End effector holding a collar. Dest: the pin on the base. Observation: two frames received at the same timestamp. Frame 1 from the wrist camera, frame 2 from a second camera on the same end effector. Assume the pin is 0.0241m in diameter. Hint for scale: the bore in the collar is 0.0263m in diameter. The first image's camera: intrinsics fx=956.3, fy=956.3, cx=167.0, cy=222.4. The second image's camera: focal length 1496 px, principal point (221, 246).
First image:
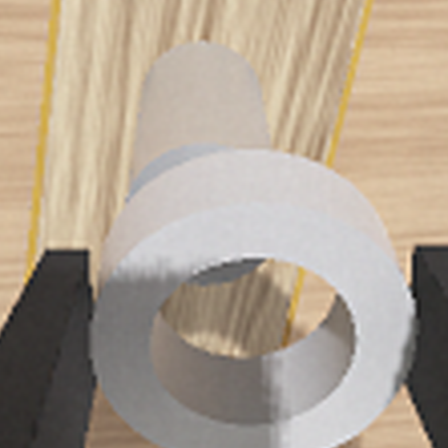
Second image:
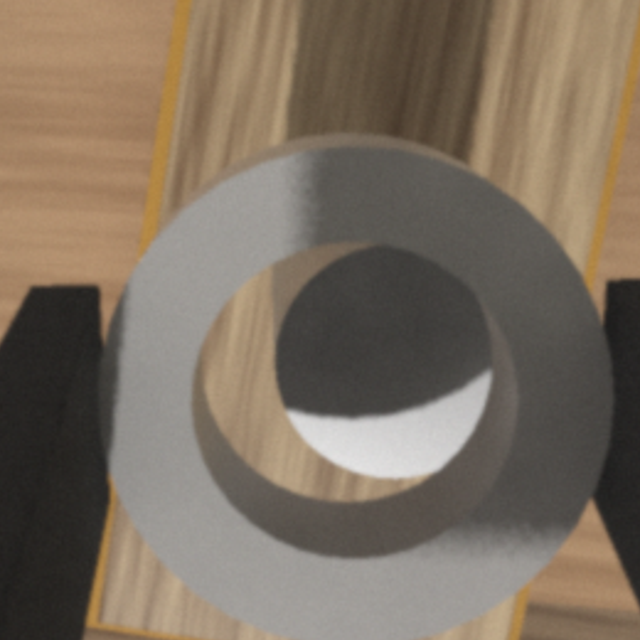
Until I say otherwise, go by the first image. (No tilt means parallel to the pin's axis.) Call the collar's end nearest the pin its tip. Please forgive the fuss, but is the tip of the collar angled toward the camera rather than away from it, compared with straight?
Yes

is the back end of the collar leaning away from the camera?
yes

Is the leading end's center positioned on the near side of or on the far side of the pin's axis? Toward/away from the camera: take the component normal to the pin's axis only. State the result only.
Far side

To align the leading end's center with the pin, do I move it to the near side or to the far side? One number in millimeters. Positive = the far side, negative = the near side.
-4.0

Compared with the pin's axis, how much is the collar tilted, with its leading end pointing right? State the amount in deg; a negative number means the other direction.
-1

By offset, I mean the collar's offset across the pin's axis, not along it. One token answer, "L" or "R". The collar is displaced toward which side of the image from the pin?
R
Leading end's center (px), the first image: (245, 282)
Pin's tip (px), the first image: (204, 217)
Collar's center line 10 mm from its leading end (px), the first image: (250, 323)
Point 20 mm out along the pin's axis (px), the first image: (205, 284)
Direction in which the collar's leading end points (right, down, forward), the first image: [0.01, -0.49, 0.87]
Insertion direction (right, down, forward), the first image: [0.02, -0.45, 0.89]
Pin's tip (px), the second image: (395, 362)
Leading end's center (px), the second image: (346, 361)
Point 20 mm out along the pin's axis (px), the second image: (416, 423)
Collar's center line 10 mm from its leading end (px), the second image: (351, 388)
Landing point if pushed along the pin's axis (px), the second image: (339, 327)
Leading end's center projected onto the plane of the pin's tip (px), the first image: (240, 238)

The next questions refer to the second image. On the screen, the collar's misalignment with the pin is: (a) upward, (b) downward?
(a) upward

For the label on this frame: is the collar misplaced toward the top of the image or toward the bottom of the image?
Top
